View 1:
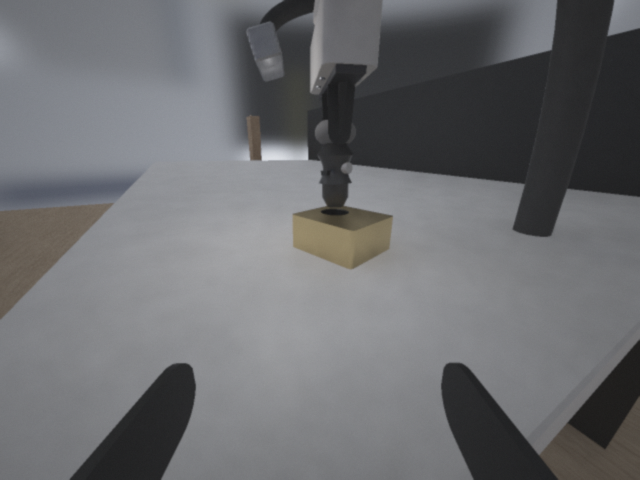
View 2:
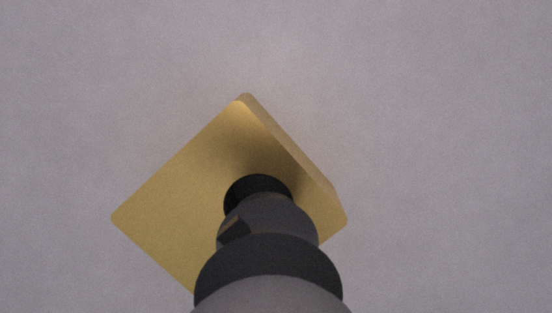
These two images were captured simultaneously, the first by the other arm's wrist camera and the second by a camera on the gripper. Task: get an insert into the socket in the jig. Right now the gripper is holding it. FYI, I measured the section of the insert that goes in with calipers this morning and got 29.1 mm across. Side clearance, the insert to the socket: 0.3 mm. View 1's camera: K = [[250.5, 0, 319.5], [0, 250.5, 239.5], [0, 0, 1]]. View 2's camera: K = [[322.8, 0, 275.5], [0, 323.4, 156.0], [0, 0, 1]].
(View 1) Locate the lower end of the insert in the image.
(335, 206)
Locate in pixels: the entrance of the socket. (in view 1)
(334, 211)
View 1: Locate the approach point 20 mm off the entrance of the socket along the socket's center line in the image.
(335, 193)
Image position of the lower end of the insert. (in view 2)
(266, 214)
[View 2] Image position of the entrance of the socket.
(258, 207)
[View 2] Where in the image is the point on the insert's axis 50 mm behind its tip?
(268, 292)
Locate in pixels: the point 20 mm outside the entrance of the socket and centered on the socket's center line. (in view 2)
(255, 229)
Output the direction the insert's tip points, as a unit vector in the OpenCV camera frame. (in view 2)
[-0.04, -0.25, 0.97]
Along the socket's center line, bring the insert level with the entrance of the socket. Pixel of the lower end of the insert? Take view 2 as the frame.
(267, 208)
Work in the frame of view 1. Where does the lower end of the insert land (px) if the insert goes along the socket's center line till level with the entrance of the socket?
(335, 211)
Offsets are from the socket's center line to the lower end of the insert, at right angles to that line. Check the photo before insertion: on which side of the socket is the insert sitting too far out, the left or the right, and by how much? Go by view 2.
The right, 3.9 mm
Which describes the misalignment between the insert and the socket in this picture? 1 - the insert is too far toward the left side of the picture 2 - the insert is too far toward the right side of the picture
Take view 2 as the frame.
2
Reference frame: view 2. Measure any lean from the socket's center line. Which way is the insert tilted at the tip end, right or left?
Left
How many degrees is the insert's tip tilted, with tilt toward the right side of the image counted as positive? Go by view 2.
-3°
